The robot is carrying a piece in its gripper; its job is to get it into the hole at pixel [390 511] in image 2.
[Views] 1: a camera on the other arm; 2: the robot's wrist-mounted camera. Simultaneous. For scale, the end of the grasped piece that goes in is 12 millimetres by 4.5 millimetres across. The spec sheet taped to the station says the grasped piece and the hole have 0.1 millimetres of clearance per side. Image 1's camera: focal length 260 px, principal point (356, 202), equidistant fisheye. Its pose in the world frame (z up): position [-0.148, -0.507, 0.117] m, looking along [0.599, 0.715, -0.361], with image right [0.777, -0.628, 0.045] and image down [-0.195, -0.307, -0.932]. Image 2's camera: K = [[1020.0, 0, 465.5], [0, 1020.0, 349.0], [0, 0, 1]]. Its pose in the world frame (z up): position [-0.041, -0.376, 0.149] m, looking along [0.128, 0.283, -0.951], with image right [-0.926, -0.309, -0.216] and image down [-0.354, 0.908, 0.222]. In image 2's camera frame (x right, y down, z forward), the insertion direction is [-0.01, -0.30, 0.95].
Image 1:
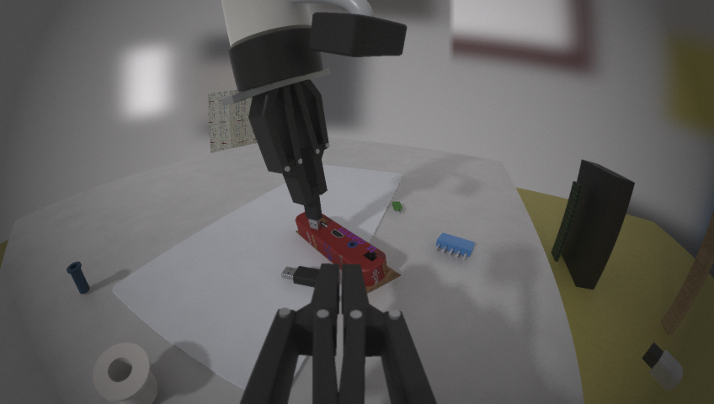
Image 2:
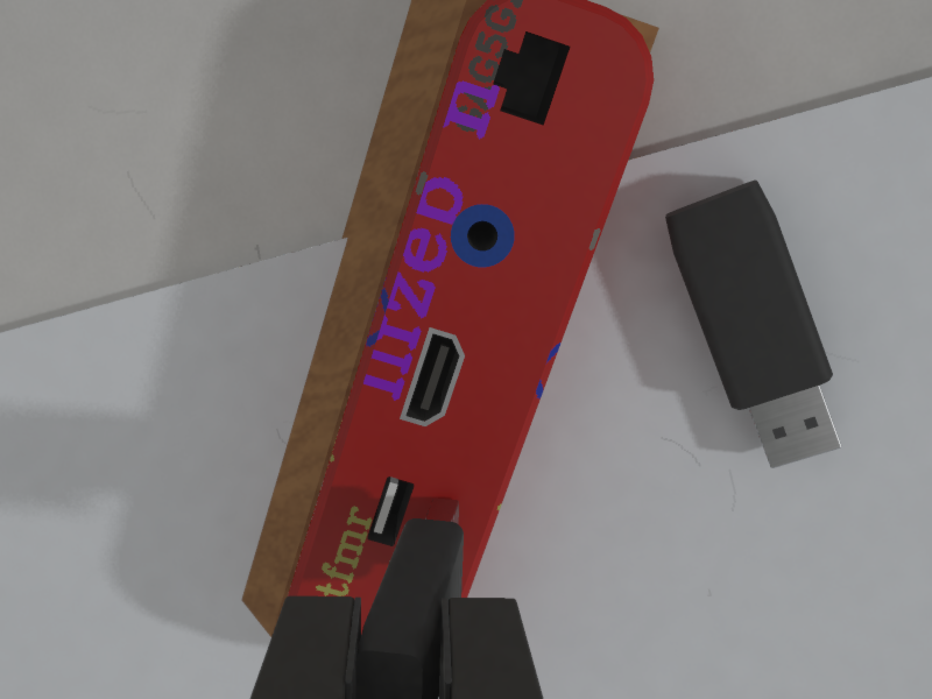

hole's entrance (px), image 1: (323, 224)
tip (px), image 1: (315, 228)
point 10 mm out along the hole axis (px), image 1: (321, 216)
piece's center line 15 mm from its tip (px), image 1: (313, 215)
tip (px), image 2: (445, 530)
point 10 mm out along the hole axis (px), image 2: (386, 540)
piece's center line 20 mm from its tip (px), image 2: (424, 593)
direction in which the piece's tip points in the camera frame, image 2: [0.13, -0.31, 0.94]
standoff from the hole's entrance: 0.5 mm
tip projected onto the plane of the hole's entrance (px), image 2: (445, 529)
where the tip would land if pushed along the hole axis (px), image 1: (315, 228)
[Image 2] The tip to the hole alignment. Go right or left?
left
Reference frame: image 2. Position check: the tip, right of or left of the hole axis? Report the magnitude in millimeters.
9.4 mm right
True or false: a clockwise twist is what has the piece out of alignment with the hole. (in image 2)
False
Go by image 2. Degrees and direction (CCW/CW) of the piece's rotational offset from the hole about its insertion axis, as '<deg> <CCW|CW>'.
16 CCW
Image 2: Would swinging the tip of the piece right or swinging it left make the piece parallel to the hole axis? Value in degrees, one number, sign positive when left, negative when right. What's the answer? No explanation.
8
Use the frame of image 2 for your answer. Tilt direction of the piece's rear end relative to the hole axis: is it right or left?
left
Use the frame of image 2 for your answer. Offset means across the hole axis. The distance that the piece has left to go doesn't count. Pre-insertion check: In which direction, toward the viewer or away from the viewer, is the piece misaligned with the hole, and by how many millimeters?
Away from the viewer, 2.5 mm
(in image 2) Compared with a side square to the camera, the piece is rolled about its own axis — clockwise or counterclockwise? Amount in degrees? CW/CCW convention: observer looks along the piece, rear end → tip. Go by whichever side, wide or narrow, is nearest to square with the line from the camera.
14° counterclockwise
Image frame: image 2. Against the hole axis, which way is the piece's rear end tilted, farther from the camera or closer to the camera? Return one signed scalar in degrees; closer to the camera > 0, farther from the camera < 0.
-1
